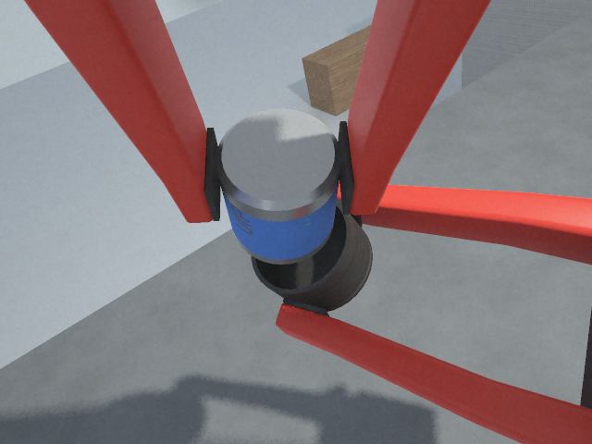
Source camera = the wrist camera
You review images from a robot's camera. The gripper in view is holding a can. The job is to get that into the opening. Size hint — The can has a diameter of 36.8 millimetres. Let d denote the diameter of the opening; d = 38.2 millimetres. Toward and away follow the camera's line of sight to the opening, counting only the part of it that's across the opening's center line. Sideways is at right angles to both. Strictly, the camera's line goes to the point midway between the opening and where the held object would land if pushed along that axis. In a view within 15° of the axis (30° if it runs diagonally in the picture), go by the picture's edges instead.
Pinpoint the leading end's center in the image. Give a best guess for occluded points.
(282, 220)
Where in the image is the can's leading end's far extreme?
(256, 190)
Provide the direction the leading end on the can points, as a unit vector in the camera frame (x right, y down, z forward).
[0.02, 0.48, 0.88]
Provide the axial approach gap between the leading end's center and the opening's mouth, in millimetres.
9.2
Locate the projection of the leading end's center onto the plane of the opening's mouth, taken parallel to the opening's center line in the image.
(294, 230)
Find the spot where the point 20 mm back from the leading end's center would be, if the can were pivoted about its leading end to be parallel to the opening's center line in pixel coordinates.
(253, 193)
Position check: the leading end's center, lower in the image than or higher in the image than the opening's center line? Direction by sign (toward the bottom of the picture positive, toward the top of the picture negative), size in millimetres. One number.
-1.6
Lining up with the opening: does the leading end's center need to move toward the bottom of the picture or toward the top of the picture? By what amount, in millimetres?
1.6 mm down
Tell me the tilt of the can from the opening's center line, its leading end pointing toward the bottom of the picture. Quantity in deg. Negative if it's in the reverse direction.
19
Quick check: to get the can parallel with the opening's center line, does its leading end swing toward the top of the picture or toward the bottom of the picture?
up
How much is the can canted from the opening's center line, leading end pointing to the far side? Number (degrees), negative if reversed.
19
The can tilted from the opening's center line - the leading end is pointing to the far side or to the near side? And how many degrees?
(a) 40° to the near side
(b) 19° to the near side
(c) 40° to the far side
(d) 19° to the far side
d
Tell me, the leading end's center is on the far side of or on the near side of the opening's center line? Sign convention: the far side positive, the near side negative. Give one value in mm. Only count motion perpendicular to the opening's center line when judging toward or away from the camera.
4.6
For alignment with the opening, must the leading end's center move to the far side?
no
